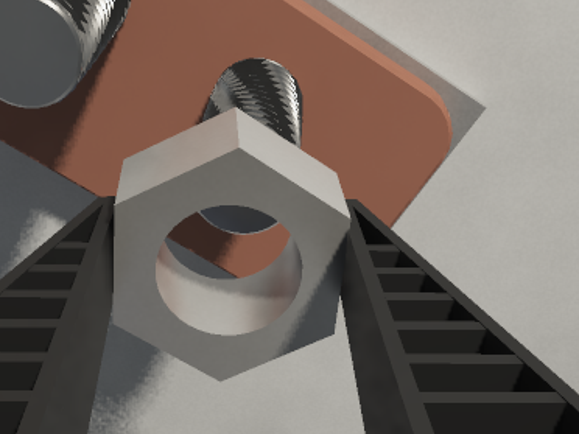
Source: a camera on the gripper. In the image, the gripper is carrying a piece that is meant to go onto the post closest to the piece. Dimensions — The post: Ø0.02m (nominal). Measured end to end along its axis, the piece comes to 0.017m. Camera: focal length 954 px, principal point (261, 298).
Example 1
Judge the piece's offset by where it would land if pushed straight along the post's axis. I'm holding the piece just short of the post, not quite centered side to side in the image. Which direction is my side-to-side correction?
Rightward.
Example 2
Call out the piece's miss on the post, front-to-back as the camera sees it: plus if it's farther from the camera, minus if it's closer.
-1.2 mm
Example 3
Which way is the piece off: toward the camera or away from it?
Toward the camera, 1.2 mm.
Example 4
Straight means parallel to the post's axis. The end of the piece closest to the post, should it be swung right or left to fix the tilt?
It should be swung right.
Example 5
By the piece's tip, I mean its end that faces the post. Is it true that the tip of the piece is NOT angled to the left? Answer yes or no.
no
